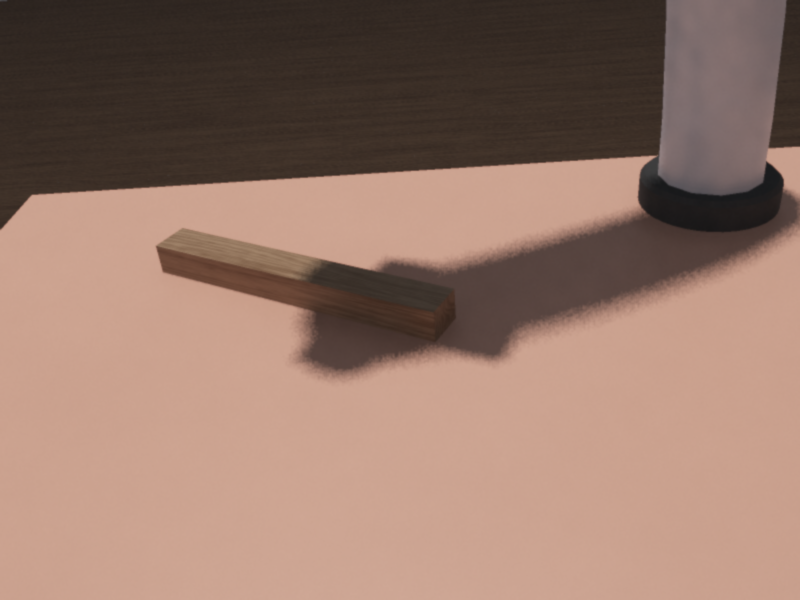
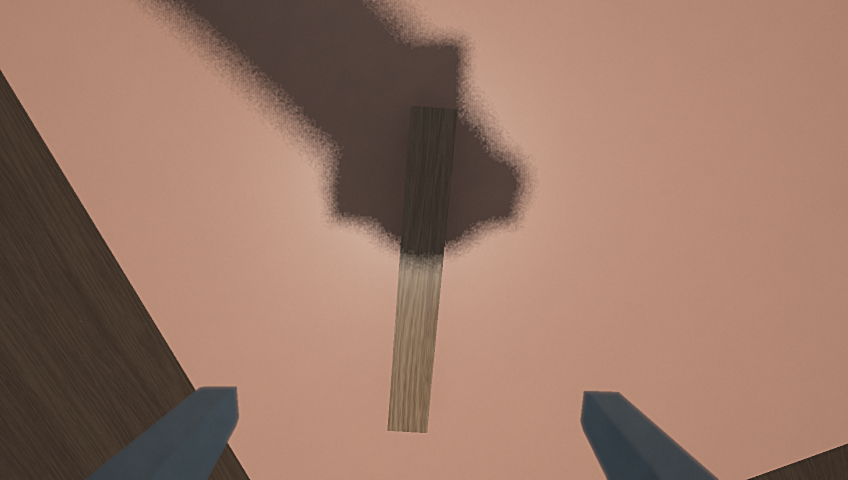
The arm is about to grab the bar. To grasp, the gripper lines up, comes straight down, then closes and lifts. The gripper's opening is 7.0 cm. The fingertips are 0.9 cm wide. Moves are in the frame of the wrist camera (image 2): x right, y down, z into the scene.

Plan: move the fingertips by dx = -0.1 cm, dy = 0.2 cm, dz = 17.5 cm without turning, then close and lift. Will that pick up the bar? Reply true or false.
true
